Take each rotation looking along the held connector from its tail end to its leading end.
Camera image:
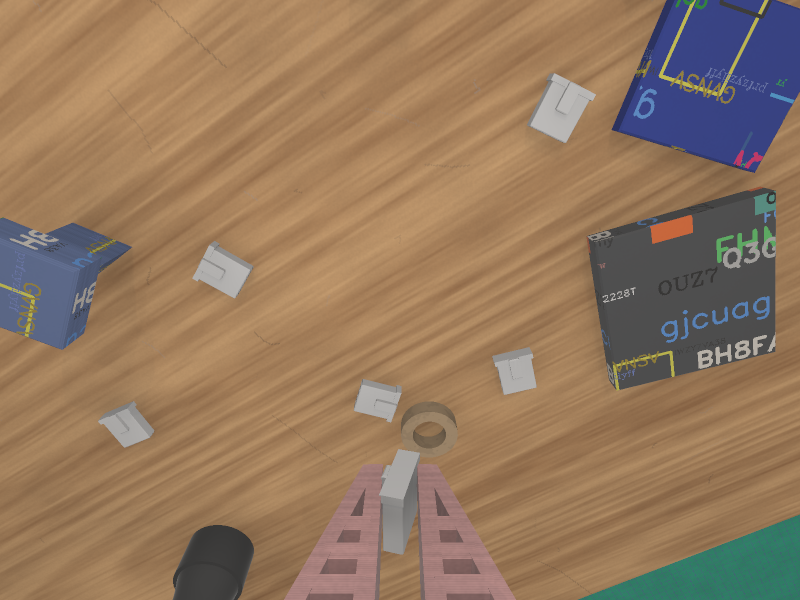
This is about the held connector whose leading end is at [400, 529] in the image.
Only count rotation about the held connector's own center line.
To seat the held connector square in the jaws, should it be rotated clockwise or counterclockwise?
counterclockwise
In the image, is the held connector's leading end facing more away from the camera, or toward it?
away
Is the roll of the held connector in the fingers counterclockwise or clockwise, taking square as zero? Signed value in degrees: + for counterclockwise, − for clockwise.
-15
